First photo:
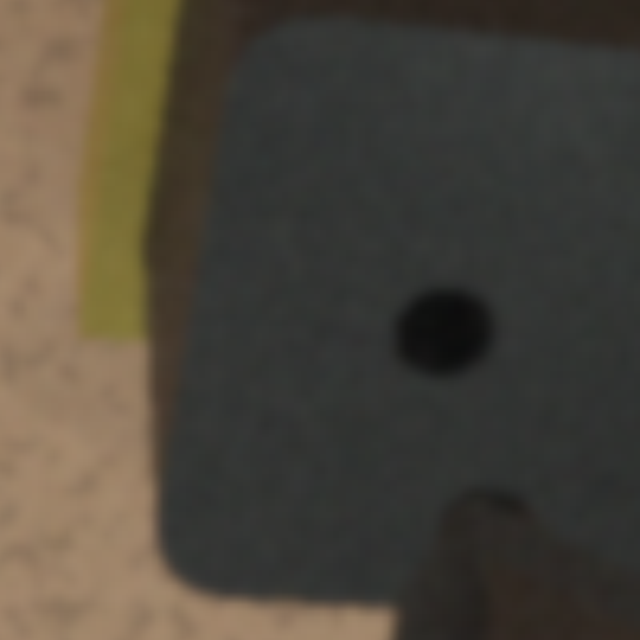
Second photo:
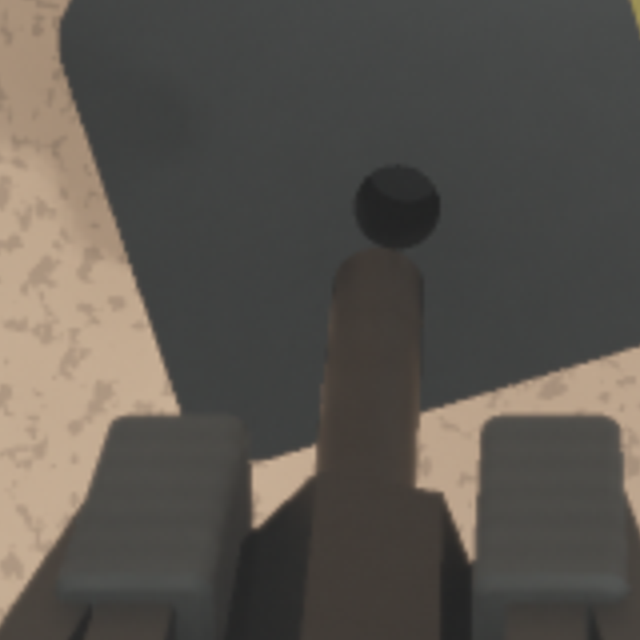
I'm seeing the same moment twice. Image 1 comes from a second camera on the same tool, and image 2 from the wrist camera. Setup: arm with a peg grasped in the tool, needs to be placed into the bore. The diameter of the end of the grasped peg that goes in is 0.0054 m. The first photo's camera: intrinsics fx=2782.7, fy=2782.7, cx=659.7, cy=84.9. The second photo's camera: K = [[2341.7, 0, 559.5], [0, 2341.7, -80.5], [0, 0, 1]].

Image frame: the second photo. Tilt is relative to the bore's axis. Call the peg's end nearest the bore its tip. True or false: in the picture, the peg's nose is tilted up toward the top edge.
True
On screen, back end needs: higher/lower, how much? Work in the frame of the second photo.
Higher, 18°
